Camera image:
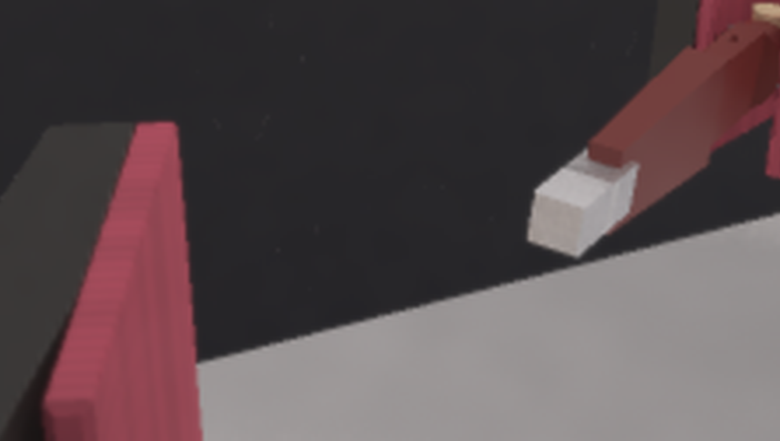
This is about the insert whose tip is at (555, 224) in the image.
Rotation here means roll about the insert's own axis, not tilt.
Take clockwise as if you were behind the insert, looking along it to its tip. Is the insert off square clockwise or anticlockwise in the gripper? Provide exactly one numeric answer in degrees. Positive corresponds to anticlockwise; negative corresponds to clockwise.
6
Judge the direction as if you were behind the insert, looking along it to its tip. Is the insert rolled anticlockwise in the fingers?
yes
